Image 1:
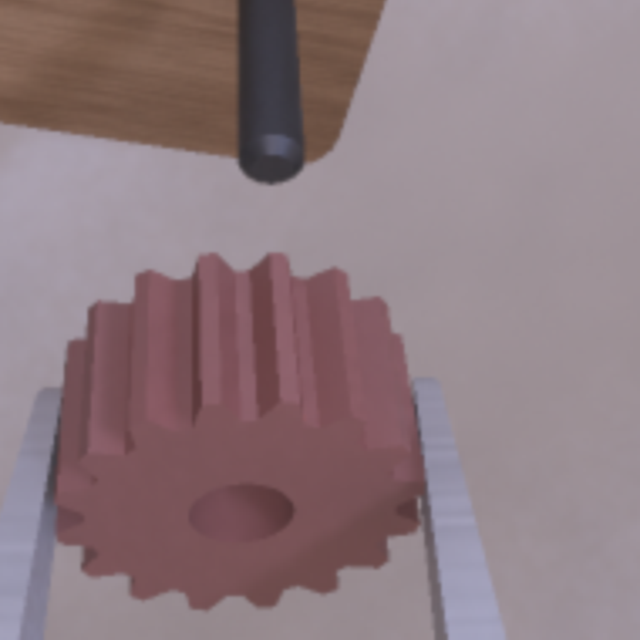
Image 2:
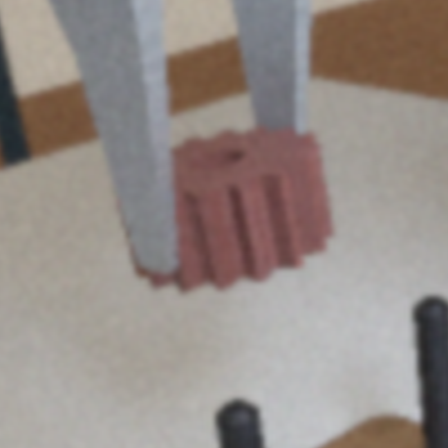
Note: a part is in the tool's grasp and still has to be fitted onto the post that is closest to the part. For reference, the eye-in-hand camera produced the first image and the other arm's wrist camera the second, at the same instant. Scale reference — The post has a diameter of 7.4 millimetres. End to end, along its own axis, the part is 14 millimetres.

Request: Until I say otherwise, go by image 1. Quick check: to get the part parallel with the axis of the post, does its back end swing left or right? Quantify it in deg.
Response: left, 2 deg
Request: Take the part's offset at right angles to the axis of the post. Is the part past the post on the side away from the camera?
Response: No
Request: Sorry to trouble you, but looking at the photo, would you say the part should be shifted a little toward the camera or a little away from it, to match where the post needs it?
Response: away
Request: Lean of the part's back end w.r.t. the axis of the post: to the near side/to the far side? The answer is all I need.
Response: far side
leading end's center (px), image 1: x=235, y=363
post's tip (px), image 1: x=272, y=169
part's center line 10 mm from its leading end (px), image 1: x=239, y=468
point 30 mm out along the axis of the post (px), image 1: x=280, y=418
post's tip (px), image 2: x=235, y=405
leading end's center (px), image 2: x=234, y=249
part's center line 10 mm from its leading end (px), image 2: x=220, y=186
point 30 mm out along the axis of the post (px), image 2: x=206, y=228
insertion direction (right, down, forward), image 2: [0.12, 0.87, 0.48]
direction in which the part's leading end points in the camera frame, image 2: [0.17, 0.86, 0.48]
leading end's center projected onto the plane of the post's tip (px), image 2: x=257, y=396
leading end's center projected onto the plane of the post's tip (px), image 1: x=234, y=160
